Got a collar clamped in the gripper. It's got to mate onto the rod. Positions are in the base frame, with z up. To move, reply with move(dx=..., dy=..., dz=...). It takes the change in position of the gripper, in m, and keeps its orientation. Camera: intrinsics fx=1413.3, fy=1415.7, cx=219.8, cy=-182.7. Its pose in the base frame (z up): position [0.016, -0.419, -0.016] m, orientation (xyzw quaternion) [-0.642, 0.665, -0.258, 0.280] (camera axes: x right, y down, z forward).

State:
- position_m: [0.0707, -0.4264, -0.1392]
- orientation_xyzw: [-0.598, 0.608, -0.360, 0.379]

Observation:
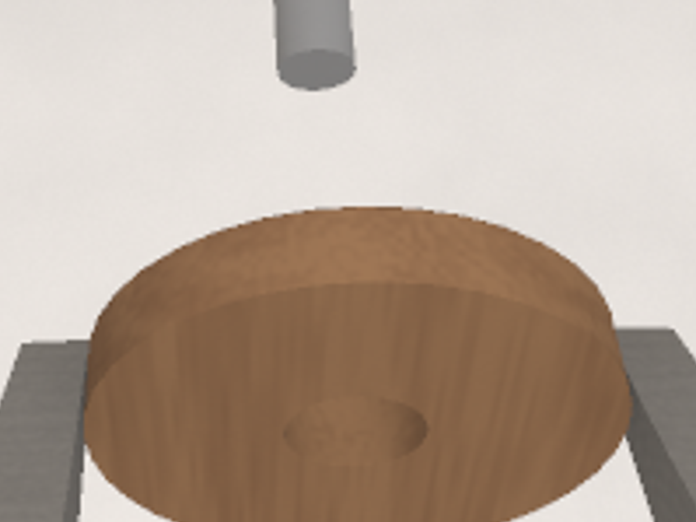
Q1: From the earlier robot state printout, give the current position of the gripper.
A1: [0.0707, -0.4264, -0.1392]
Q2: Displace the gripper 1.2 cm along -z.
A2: move(dx=0.0000, dy=0.0000, dz=-0.0120)
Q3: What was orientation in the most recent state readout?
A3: [-0.598, 0.608, -0.360, 0.379]
